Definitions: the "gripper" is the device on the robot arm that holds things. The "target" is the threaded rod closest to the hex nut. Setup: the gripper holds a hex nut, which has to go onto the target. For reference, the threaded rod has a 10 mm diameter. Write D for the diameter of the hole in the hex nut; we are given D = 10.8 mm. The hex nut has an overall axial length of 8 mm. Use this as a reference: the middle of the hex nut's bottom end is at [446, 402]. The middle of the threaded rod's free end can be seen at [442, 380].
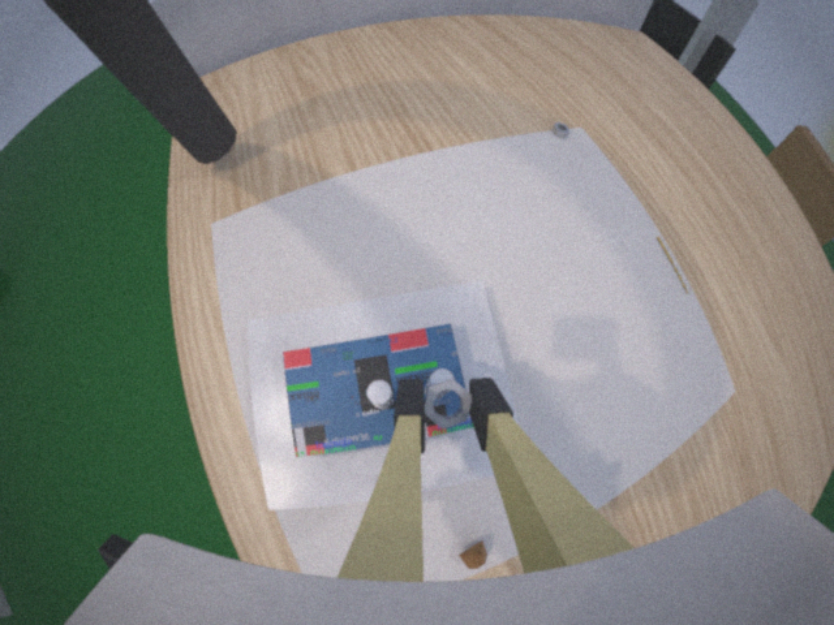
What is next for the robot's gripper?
Tilt the hex nut's back end 2° right and 10° toward the top of the picture, pivoting on its lower end. Shift the hex nut 0.12 cm left and 0.87 cm toward the top of the picture. Then push it straight on.

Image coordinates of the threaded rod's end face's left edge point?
[430, 380]

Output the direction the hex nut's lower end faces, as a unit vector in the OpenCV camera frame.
[0.00, 0.17, 0.99]

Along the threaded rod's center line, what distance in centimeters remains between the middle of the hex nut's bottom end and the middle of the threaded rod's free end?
Hard to tell from nearly end-on: roughly 0.00 to 0.70 cm. A look from the side would settle it.

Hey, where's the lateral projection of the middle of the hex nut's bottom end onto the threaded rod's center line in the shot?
[442, 380]

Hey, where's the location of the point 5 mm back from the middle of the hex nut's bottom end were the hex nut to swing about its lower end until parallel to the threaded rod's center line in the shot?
[447, 401]

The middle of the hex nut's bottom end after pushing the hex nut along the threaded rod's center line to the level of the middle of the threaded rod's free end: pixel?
[445, 402]

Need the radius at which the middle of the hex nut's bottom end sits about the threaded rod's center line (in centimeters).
0.87 cm
